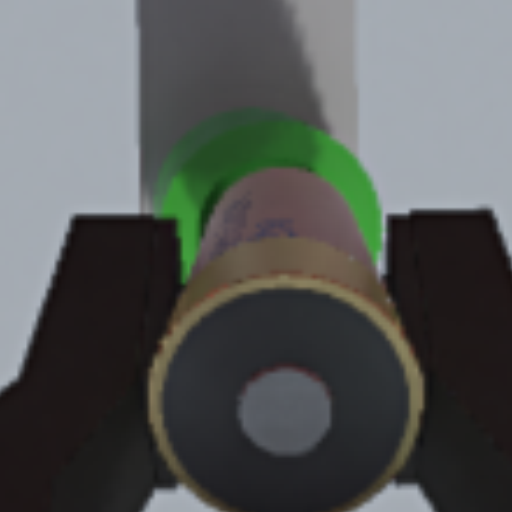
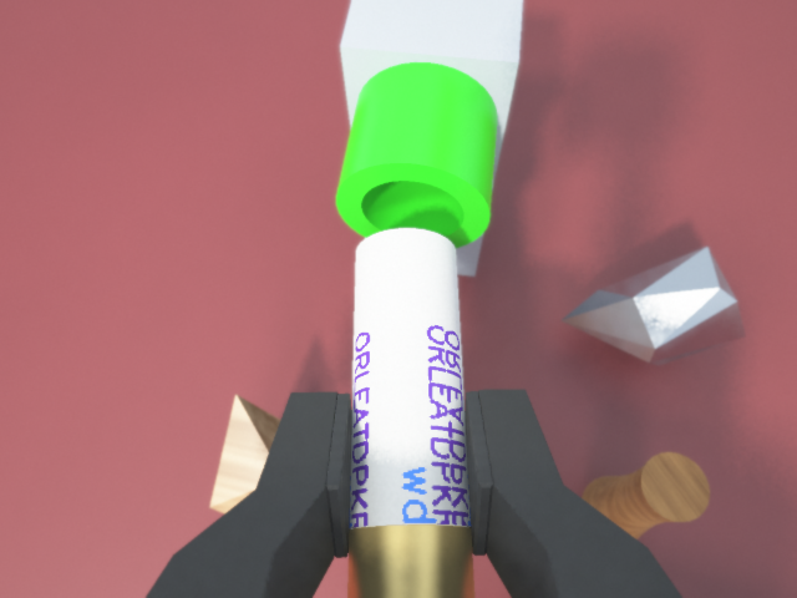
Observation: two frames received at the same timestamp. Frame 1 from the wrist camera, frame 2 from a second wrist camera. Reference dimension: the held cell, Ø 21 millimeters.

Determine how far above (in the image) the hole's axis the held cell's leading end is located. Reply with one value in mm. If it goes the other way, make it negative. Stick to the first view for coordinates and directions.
0.6
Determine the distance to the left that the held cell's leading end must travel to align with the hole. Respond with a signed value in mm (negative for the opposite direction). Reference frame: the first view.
0.1
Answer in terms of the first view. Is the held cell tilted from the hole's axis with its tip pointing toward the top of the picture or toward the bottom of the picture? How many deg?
down, 1°
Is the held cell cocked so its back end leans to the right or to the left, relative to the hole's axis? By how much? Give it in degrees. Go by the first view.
left, 8°
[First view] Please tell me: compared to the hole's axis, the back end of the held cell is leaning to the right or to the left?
left
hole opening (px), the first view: (272, 233)
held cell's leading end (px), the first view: (283, 241)
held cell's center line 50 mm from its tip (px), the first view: (284, 337)
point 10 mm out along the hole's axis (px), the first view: (282, 246)
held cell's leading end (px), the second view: (406, 253)
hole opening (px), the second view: (412, 212)
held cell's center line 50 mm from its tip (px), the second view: (409, 502)
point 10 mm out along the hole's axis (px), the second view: (406, 252)
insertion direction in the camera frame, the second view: [0.13, -0.89, 0.43]
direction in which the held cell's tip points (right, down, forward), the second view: [-0.01, -0.91, 0.42]
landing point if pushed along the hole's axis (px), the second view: (411, 214)
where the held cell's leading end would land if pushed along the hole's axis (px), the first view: (273, 228)
